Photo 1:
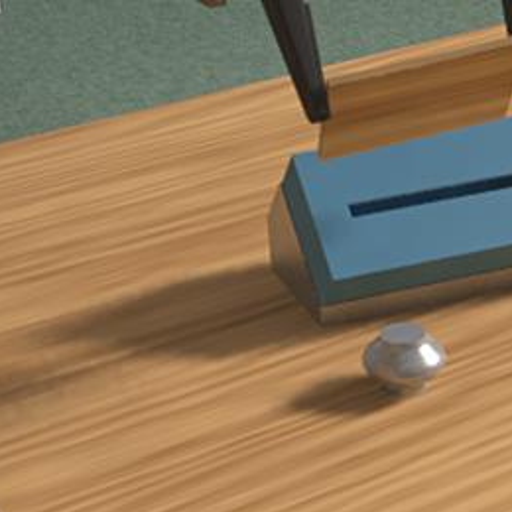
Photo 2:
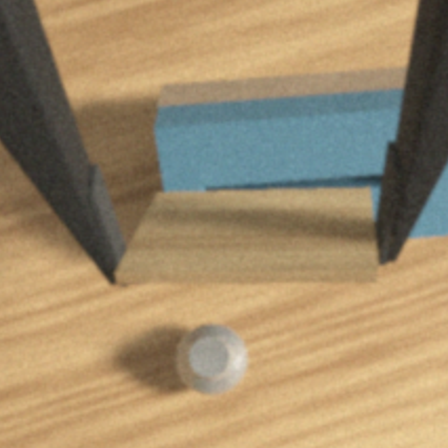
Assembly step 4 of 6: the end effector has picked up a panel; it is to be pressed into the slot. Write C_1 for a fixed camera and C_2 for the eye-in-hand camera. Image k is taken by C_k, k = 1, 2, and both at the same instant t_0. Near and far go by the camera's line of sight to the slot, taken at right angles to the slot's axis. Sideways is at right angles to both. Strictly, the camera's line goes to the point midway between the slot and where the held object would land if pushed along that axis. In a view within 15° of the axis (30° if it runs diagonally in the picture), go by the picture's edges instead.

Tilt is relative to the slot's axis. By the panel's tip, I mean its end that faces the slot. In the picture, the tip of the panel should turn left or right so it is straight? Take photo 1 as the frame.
left
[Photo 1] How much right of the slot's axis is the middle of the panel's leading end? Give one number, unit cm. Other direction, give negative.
-1.55
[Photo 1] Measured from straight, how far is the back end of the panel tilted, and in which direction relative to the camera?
5.4°, toward the camera
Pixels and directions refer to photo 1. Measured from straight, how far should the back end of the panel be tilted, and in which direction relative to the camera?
5.4°, away from the camera
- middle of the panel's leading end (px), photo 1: (411, 136)
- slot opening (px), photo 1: (438, 194)
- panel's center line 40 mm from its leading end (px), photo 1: (428, 68)
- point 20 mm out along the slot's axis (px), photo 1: (455, 164)
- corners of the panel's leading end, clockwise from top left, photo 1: (317, 154), (501, 110), (504, 118), (319, 162)
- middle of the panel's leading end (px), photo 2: (262, 194)
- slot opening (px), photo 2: (299, 187)
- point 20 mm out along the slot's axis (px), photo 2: (306, 214)
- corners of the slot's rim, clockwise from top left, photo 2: (203, 188), (395, 173), (394, 186), (204, 201)
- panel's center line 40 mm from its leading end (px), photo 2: (247, 266)
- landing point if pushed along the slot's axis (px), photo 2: (258, 161)
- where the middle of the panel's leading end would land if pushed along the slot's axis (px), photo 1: (392, 174)
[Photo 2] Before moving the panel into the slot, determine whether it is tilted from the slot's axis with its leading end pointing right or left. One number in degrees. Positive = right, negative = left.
7.9
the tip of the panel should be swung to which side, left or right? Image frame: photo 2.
left
